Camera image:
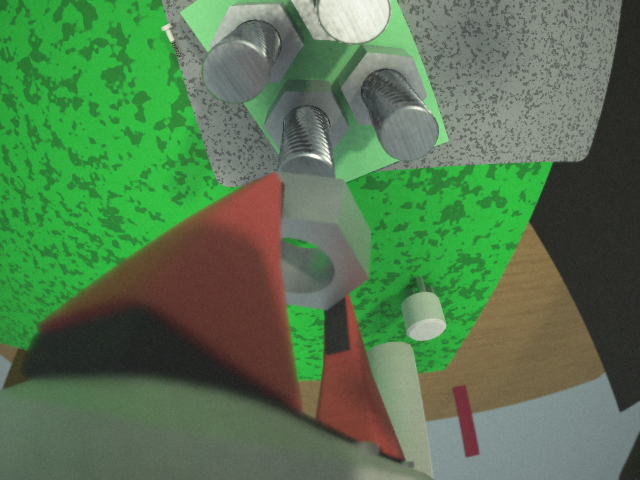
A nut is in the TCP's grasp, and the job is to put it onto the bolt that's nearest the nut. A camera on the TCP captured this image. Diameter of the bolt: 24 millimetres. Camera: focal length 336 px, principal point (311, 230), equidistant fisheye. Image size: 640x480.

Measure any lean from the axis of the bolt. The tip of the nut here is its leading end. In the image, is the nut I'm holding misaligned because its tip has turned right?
Yes
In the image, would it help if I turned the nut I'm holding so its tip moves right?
No
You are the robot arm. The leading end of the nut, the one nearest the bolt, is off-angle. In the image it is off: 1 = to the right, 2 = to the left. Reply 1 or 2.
1
